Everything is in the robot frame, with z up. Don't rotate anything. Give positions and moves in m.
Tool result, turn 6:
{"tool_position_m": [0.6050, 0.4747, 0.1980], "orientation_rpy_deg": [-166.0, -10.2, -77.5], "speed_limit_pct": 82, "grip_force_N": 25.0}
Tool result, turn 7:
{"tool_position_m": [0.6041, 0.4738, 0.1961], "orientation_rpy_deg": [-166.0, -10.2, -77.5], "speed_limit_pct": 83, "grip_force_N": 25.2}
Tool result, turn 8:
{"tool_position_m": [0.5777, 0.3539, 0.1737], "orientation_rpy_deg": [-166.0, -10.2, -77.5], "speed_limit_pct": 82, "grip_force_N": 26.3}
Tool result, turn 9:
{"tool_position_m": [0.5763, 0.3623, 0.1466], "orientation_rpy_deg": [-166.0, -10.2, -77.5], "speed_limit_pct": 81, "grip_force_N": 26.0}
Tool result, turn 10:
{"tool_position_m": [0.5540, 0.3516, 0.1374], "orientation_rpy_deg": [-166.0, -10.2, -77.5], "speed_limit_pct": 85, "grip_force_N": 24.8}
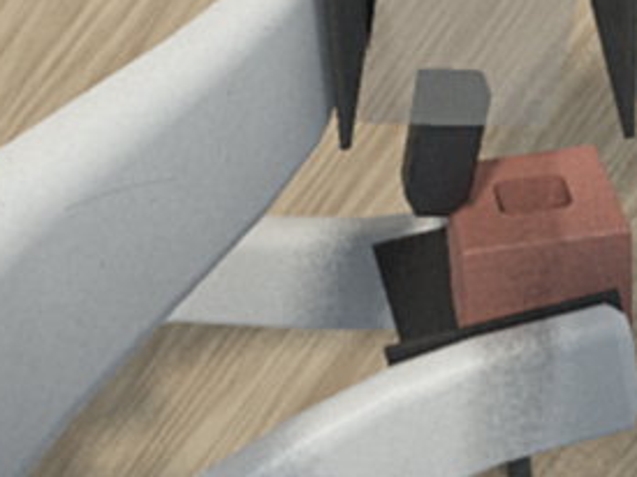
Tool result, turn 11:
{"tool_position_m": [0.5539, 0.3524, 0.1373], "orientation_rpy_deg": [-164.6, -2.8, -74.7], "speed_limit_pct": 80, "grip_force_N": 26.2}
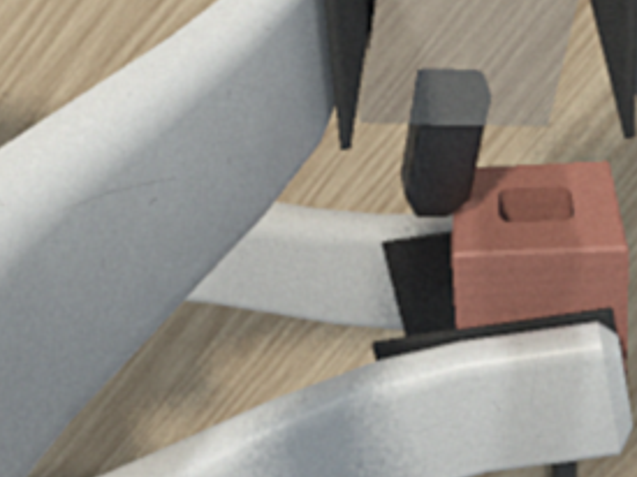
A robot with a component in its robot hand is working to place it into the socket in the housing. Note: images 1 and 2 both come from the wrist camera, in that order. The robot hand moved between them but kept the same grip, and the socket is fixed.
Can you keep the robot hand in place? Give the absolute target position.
[0.5539, 0.3524, 0.1373]
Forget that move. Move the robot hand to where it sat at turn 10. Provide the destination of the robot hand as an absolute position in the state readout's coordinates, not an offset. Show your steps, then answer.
Now at [0.5539, 0.3524, 0.1373]
Move by [0.0001, -0.0008, 0.0001]
x: 0.5539 + 0.0001 = 0.5540
y: 0.3524 - 0.0008 = 0.3516
z: 0.1373 + 0.0001 = 0.1374
=> [0.5540, 0.3516, 0.1374]
